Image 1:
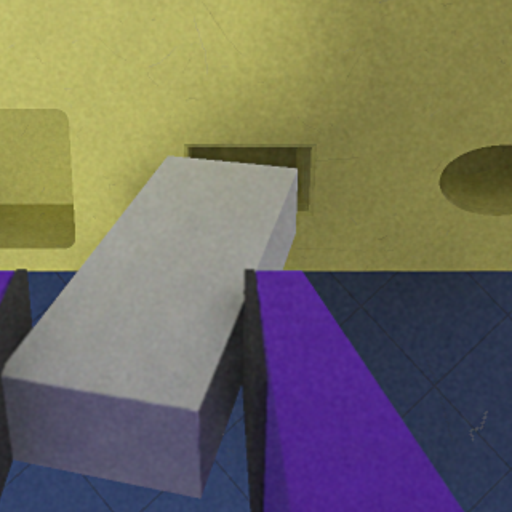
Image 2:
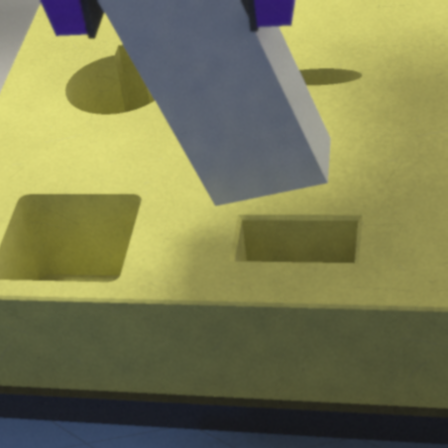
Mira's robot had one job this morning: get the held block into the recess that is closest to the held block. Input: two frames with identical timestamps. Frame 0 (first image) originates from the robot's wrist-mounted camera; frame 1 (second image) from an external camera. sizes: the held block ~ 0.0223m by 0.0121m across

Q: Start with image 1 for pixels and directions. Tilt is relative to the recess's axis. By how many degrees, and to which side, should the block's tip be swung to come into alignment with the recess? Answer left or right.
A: 16 degrees, left
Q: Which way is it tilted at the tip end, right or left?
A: right
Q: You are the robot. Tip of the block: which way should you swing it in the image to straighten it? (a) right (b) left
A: b
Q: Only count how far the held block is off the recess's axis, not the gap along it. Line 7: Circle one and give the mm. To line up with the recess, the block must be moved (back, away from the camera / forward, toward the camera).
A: Back, away from the camera, 3.0 mm
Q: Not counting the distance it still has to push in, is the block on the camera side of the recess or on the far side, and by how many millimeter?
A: On the camera side, 3.0 mm.
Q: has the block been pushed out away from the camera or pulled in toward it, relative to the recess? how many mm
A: pulled in toward the camera, 3.0 mm
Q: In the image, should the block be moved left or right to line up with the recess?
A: Right
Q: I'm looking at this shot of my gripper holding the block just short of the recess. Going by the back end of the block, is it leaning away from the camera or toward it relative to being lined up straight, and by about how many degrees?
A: Away from the camera, 5°
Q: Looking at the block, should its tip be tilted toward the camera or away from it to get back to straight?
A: away
